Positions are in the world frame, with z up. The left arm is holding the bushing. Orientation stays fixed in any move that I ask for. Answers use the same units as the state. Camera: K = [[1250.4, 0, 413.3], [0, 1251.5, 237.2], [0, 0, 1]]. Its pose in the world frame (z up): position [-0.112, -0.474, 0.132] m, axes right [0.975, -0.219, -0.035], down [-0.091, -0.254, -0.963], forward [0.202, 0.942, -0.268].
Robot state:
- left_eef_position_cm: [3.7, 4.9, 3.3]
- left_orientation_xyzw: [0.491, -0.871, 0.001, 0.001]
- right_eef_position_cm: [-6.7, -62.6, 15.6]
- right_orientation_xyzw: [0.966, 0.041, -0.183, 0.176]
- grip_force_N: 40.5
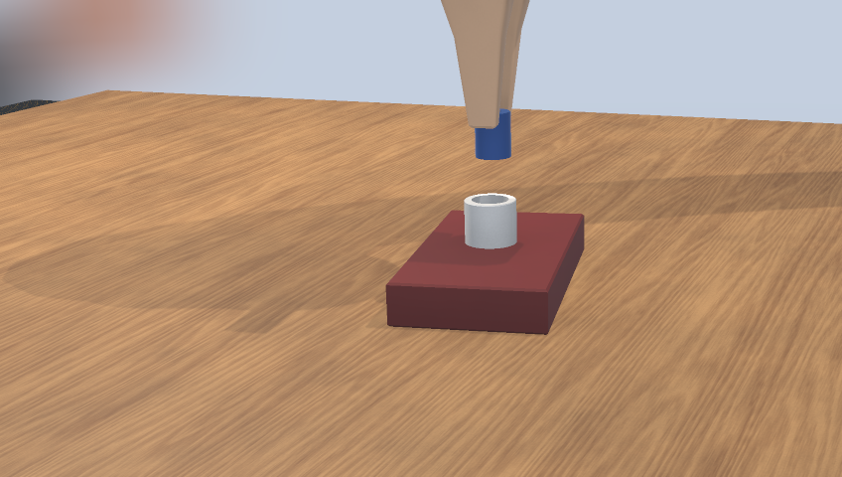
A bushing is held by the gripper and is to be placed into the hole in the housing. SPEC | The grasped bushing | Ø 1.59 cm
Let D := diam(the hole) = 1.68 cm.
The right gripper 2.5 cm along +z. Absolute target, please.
[-6.7, -62.6, 18.1]
